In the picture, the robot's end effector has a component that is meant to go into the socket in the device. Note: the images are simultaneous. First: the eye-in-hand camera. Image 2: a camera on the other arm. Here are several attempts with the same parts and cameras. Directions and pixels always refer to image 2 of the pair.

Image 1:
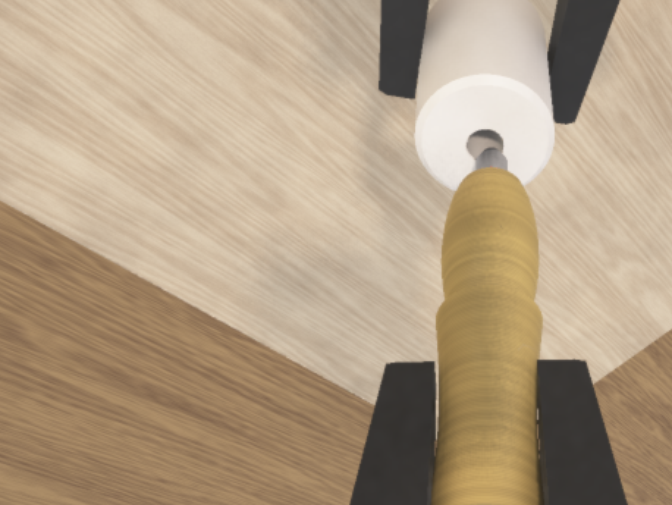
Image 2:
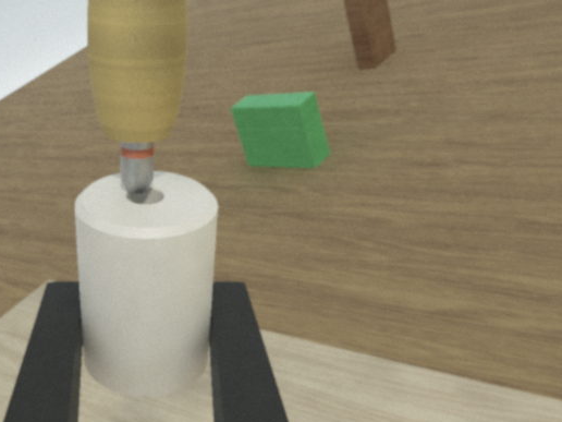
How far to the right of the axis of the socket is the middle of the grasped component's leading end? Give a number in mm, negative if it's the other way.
-1.3
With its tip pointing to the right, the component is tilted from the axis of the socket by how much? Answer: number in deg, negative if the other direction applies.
0
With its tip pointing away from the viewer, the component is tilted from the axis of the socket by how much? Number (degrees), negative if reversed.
-5
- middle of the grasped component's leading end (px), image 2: (136, 190)
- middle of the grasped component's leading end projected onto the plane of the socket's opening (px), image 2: (136, 191)

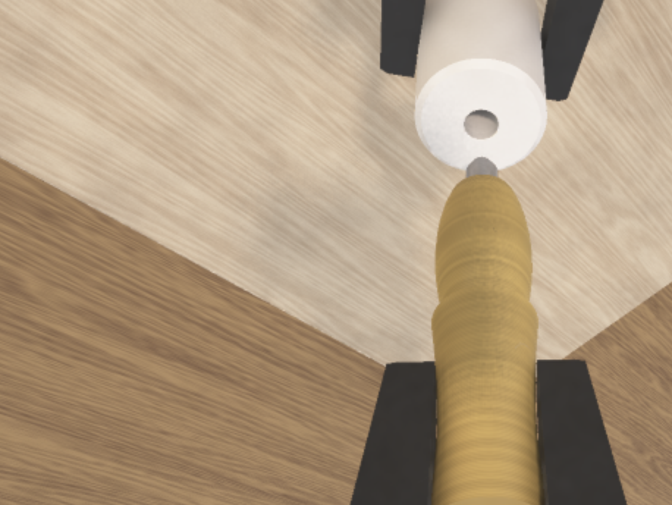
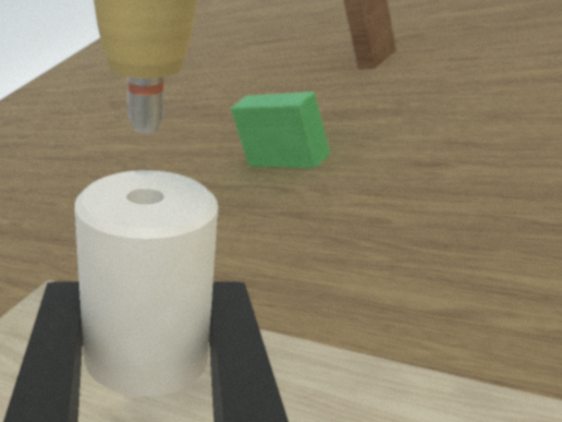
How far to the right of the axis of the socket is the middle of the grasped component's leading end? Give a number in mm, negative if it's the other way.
0.0
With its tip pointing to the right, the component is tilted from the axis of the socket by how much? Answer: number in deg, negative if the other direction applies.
0
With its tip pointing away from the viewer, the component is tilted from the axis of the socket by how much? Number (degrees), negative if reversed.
0
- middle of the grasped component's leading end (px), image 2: (145, 129)
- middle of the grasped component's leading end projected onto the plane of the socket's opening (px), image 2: (145, 195)

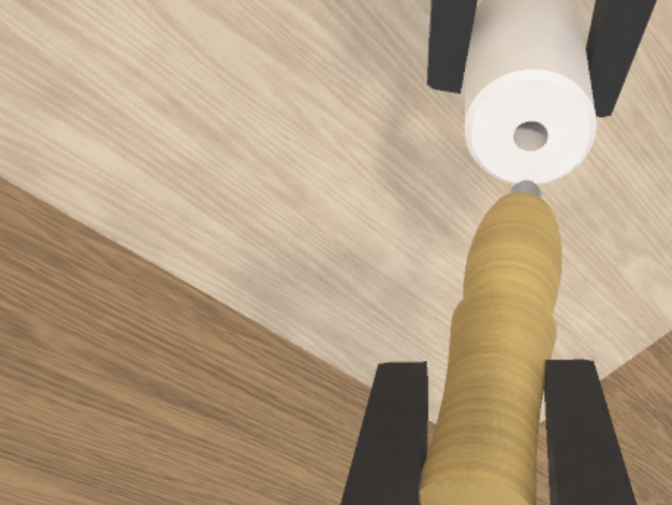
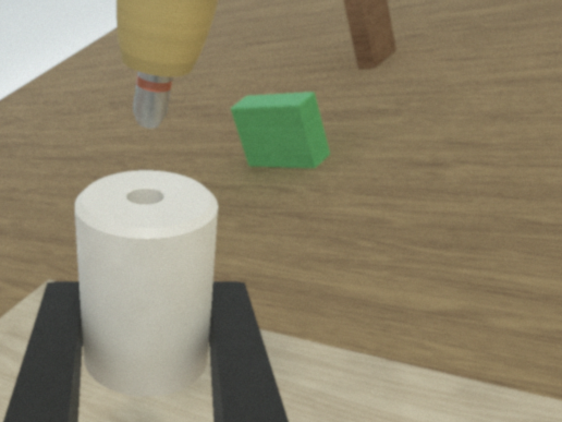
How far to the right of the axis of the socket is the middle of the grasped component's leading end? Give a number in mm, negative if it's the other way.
0.4
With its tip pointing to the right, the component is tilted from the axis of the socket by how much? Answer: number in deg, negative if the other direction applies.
-8
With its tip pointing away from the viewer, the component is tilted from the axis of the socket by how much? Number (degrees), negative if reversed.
1
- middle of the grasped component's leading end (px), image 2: (148, 123)
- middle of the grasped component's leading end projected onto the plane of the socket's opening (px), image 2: (147, 187)

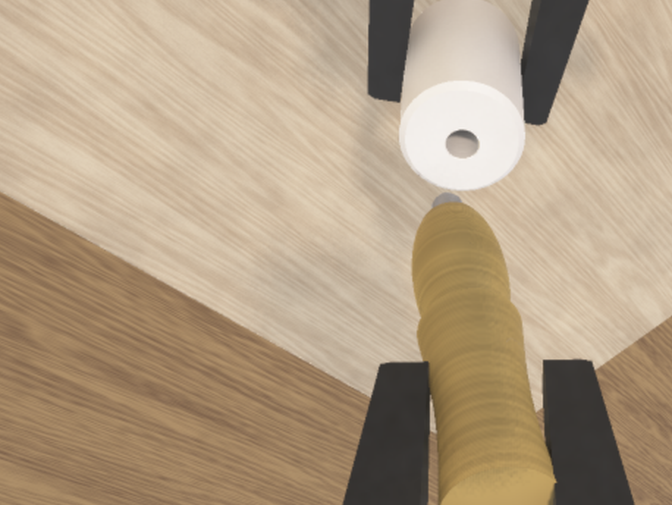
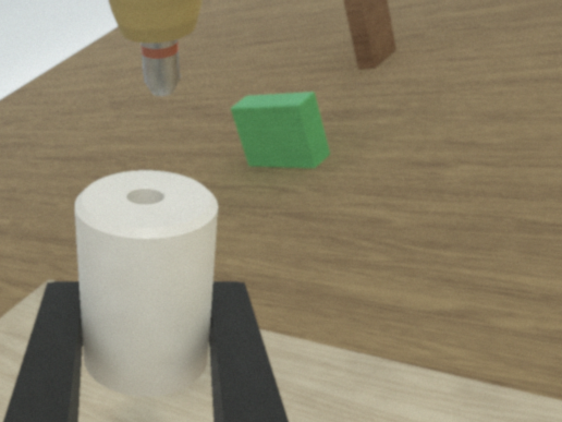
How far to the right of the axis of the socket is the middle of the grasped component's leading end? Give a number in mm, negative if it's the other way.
2.5
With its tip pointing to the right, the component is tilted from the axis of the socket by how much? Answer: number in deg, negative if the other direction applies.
5
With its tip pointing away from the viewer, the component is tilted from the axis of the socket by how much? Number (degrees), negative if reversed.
7
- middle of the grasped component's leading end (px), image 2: (163, 91)
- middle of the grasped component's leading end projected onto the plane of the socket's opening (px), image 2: (161, 194)

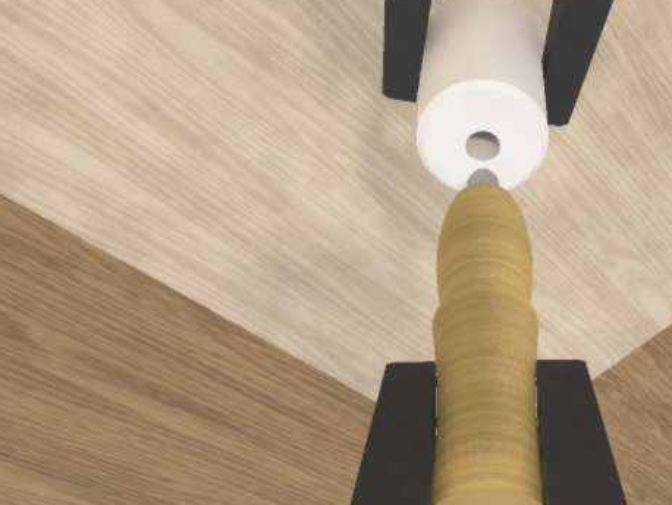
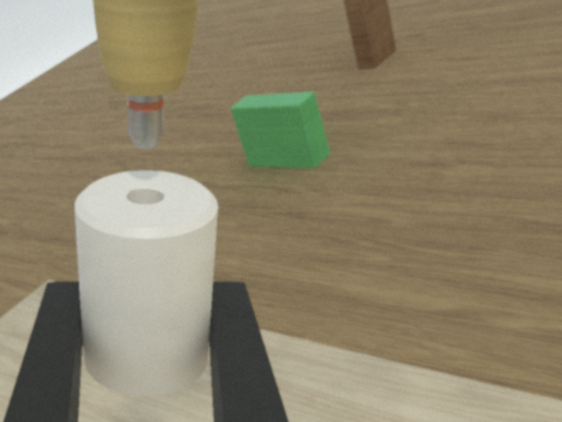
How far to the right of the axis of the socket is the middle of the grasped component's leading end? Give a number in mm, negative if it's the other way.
0.0
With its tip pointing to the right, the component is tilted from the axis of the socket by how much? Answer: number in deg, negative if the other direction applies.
0
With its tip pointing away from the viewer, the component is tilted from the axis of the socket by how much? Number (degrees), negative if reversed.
0
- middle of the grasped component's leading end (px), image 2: (145, 144)
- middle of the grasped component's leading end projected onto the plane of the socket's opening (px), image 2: (145, 195)

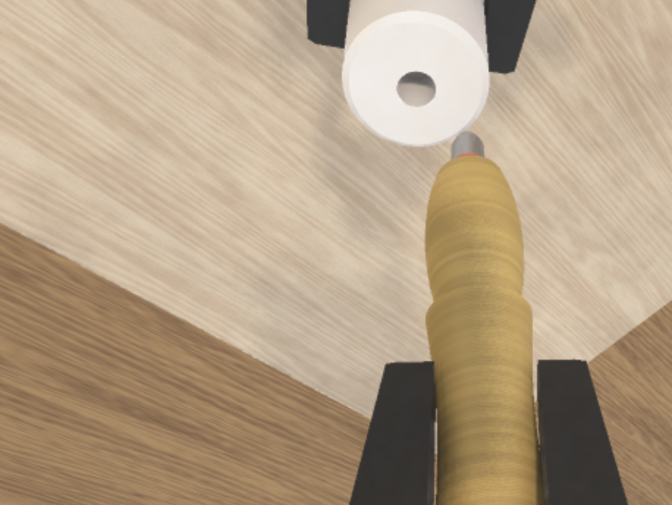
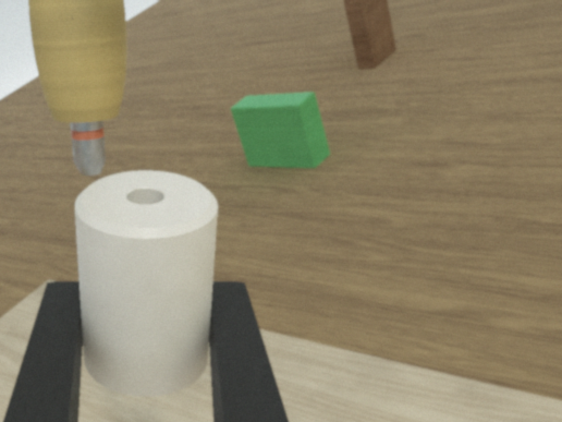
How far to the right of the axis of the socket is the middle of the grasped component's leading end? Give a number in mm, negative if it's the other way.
-8.7
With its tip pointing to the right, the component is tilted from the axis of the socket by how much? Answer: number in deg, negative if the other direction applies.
3
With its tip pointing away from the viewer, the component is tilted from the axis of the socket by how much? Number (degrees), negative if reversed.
-10
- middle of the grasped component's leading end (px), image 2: (90, 172)
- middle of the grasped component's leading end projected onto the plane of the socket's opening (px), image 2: (91, 177)
